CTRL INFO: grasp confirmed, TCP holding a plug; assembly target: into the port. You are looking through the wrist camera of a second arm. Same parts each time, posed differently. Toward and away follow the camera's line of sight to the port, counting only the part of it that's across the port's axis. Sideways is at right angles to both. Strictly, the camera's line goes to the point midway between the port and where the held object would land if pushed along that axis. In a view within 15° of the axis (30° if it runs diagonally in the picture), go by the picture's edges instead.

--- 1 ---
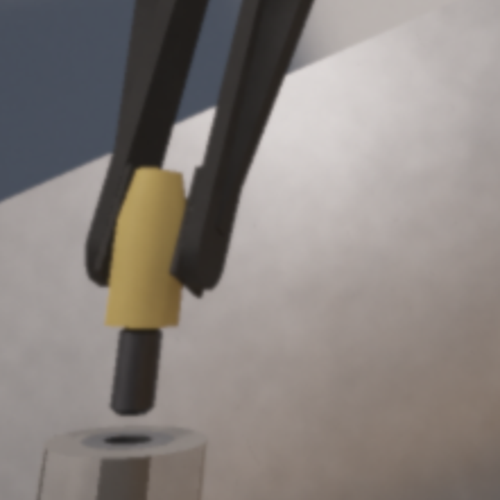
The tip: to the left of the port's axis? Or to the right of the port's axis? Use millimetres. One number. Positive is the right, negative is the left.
0
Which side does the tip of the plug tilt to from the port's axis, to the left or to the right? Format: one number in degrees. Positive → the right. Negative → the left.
0
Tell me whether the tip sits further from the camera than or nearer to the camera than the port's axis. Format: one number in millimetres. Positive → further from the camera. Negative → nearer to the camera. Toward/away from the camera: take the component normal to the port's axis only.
0
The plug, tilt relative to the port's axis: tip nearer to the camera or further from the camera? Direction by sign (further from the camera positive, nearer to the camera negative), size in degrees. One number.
0
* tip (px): (131, 413)

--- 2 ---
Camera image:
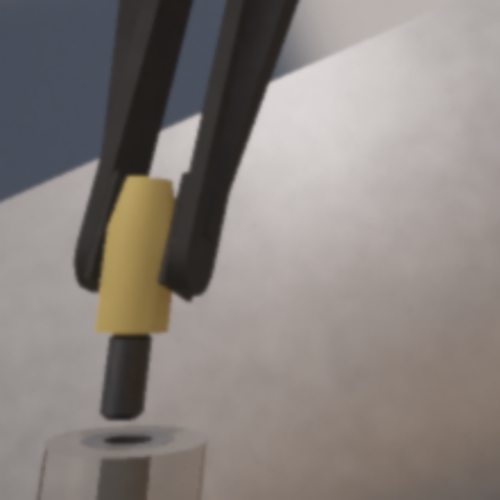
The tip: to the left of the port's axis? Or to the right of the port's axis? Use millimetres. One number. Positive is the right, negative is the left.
-1
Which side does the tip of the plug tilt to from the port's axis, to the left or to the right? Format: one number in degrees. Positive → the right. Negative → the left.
0
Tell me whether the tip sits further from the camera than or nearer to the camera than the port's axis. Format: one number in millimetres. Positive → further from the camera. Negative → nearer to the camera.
2
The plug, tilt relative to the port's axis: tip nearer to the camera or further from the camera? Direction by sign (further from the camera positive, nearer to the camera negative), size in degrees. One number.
0
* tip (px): (121, 418)

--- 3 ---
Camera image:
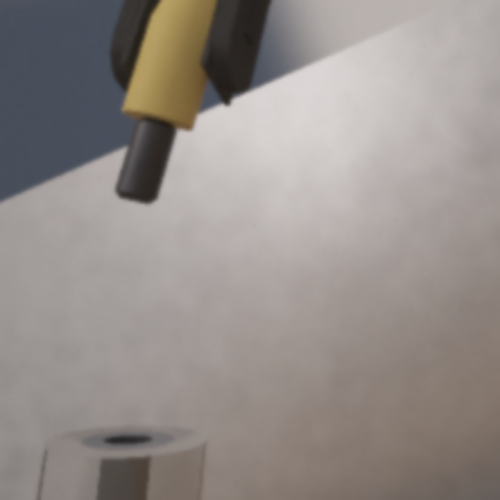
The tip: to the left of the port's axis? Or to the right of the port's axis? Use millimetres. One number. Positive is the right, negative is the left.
-3
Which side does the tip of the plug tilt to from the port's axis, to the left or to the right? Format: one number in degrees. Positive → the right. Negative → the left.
-9
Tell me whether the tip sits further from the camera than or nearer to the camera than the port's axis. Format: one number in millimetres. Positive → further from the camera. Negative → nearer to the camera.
-5
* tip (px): (134, 201)
